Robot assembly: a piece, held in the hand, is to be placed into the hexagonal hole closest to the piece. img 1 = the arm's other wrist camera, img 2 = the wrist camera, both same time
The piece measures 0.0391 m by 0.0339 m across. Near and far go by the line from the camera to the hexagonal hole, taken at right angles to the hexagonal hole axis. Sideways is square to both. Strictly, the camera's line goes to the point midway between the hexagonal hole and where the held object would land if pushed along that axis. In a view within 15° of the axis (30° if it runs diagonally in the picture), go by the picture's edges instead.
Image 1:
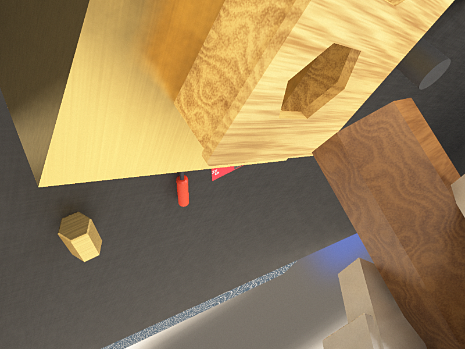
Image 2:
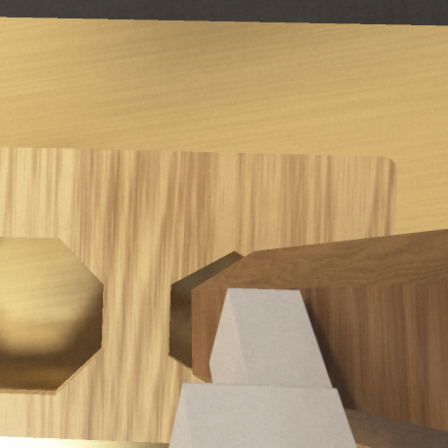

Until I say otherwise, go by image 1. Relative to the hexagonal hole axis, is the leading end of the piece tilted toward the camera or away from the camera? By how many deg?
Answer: toward, 13°
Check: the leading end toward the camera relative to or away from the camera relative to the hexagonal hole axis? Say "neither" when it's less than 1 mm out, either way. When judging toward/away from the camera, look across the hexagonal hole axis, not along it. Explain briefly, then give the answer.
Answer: Image 1: leading end at (359, 125), hexagonal hole at (318, 85)
Image 2: leading end at (255, 332), hexagonal hole at (232, 322)
Let g be the gap along the axis, d the offset away from image 1's camera, and s the offset to the right in image 1
s ≈ 0.6 mm
In image 1 it looks 20.9 mm out along the axis: 0.89 g + 0.46 d = 20.9
In image 2 it looks -1.4 mm across the axis (down is positive): -0.97 d + 0.26 s = -1.4
Solving: g = 22.7 mm, d = 1.6 mm
Answer: away
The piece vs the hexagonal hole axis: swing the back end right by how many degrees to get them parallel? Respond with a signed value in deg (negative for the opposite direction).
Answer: 12
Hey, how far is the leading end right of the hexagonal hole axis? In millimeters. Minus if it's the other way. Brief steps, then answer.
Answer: Leading end at (359, 125), hexagonal hole at (318, 85)
Gap along the axis ≈ 22.7 mm
Pushed straight in, it lands at (321, 85)
Its miss has a component of 1.6 px right
Scale that way ≈ 2.73 px/mm
Offset = 1.6 / 2.73 = 0.6 mm
Answer: 0.6
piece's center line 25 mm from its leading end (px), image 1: (396, 186)
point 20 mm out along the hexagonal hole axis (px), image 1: (352, 120)
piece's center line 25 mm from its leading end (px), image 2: (321, 337)
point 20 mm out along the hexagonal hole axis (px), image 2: (252, 336)
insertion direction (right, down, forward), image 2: [0.03, -0.02, 1.00]
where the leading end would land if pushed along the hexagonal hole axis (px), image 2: (232, 316)
